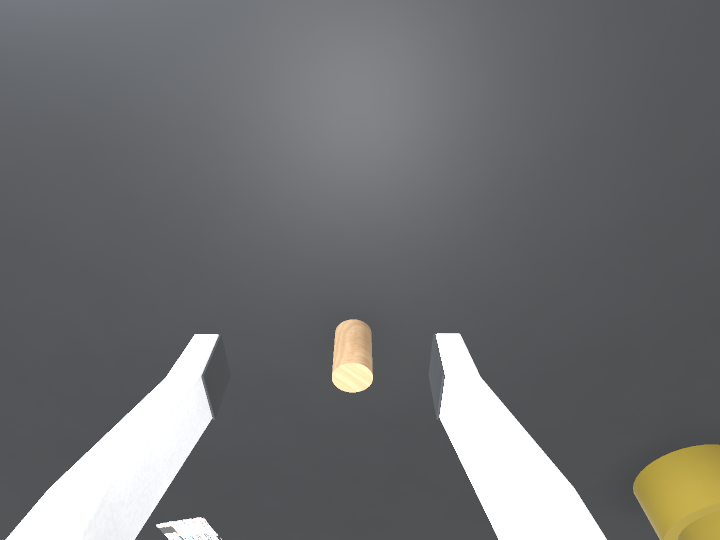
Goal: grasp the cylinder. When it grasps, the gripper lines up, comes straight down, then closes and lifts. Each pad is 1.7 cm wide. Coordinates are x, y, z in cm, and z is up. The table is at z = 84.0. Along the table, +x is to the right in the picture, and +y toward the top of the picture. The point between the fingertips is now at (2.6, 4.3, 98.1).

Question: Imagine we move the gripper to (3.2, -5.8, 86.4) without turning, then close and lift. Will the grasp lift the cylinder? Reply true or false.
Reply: true
